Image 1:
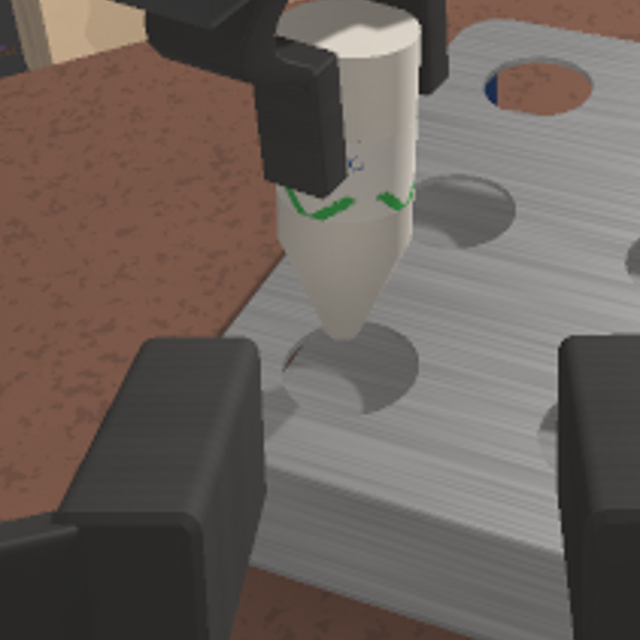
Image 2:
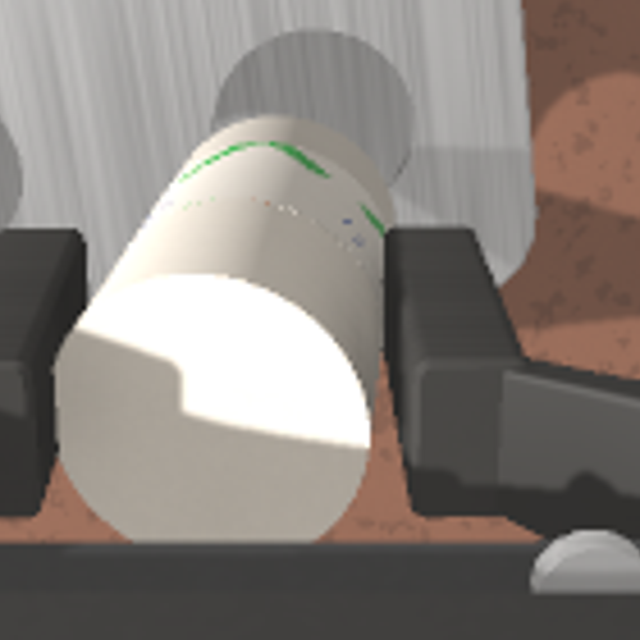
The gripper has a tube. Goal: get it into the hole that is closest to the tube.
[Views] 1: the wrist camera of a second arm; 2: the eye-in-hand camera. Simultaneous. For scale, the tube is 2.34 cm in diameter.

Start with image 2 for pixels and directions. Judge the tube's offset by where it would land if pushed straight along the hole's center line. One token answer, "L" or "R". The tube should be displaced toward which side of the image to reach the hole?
R
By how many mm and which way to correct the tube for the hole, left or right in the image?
1.2 mm right
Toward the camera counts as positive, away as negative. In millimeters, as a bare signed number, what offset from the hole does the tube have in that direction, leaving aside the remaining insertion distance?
-1.7
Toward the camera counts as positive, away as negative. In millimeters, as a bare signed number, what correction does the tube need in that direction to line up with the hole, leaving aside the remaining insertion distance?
1.7
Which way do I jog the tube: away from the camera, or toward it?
toward
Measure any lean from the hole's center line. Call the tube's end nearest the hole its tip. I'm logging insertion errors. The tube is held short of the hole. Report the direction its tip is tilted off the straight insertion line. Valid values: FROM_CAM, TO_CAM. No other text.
FROM_CAM
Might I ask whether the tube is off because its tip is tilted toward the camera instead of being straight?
No
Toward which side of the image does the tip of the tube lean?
Right
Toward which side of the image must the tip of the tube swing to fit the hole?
Left
